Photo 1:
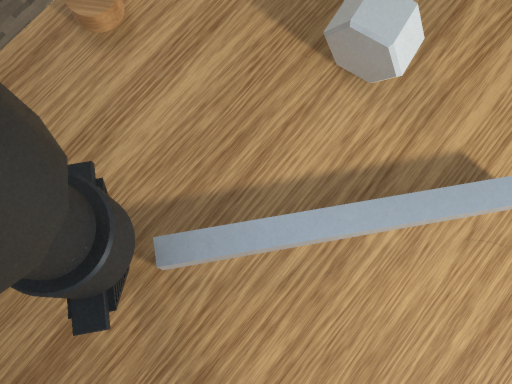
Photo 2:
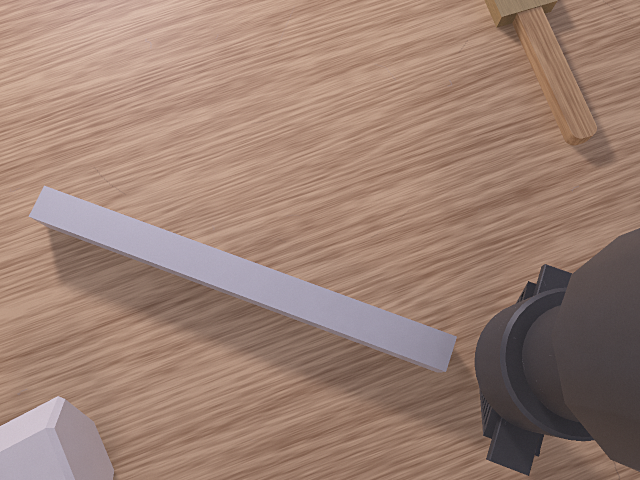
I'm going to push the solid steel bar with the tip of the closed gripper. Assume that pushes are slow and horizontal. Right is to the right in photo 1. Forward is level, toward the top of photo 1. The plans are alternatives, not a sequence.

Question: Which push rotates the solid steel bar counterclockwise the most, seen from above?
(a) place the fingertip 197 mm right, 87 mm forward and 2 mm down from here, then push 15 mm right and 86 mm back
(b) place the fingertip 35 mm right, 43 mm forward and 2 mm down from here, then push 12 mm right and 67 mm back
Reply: (b)

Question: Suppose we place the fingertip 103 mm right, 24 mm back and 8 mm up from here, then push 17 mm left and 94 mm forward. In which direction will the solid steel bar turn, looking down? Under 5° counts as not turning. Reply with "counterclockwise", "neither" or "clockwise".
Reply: clockwise

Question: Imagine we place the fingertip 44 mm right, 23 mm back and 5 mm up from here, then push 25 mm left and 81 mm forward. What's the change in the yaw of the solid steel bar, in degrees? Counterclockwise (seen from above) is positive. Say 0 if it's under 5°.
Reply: -22

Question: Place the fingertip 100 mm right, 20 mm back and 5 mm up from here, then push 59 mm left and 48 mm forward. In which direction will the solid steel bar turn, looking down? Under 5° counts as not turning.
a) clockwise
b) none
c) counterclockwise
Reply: a

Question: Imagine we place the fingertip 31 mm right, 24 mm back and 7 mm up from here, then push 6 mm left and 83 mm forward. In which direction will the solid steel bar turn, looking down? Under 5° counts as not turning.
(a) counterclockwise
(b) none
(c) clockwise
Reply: c

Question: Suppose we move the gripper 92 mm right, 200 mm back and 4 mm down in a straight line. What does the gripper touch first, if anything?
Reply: Nothing

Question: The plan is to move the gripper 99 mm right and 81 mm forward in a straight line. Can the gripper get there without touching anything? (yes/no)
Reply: no
